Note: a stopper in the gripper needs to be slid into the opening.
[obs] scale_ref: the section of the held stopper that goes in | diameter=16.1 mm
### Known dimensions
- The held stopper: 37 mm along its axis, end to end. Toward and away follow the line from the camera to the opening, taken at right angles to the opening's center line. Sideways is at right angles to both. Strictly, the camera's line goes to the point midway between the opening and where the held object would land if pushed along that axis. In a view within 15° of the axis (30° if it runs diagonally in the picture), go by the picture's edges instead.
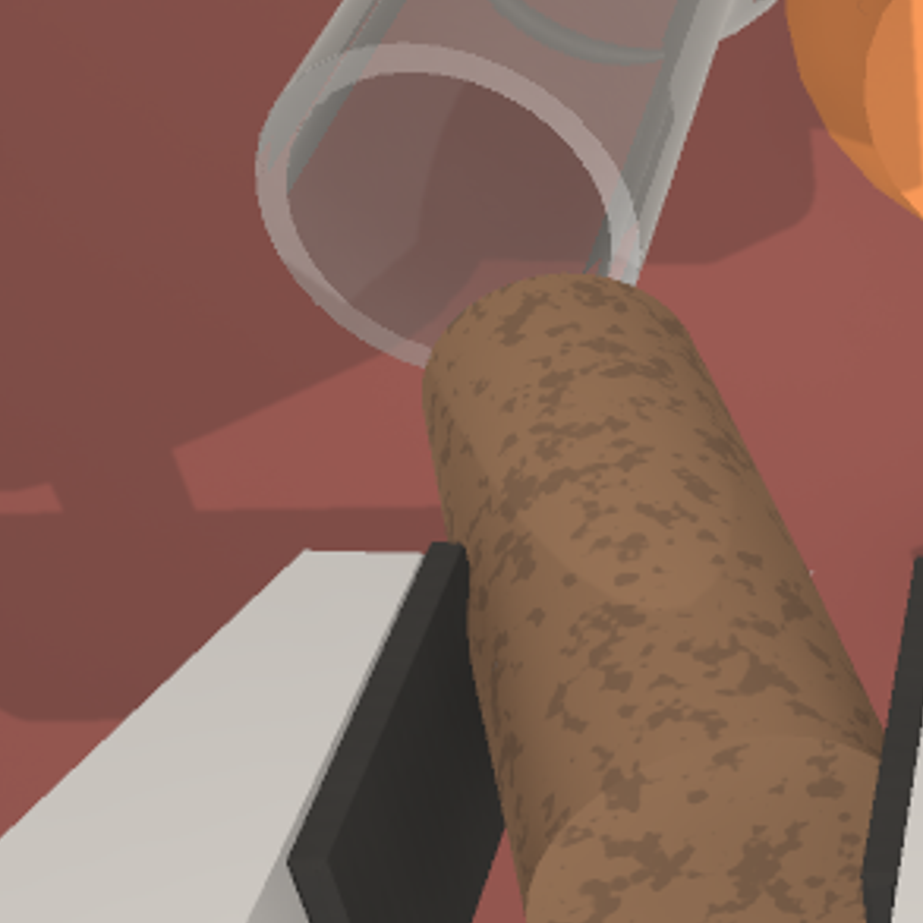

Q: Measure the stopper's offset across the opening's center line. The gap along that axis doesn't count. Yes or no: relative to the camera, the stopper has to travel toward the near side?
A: Yes
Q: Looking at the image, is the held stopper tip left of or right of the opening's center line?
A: right
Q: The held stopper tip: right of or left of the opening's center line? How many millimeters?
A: right, 8.5 mm
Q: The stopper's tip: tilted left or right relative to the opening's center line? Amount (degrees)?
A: left, 20°
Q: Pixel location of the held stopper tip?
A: (565, 392)
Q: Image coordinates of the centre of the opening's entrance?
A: (451, 221)
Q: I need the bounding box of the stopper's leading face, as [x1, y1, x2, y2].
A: [421, 273, 701, 502]
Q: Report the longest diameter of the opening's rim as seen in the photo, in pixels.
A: 343 px
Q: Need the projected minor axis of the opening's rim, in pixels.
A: 260 px
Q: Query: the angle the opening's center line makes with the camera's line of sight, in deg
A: 33°
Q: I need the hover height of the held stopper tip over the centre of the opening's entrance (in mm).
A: 4.7 mm
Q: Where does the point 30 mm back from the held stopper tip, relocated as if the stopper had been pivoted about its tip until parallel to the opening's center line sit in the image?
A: (426, 777)
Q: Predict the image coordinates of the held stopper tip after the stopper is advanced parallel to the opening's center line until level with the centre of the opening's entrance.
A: (582, 345)
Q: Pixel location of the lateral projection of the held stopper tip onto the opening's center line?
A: (429, 267)
